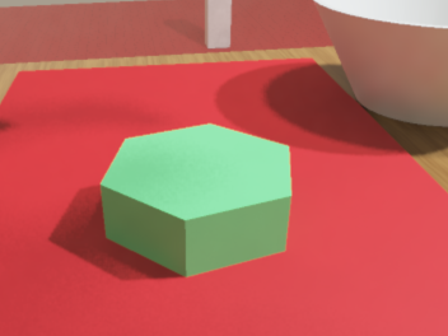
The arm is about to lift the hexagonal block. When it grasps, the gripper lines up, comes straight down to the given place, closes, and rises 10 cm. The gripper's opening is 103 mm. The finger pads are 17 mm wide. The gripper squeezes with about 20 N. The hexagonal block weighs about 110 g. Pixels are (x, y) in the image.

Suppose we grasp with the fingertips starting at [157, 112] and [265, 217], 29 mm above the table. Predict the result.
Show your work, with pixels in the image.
Way in: clear.
Between the pads: nothing. They close 3 mm short of it.
Answer: The fingers miss it, and close on air.
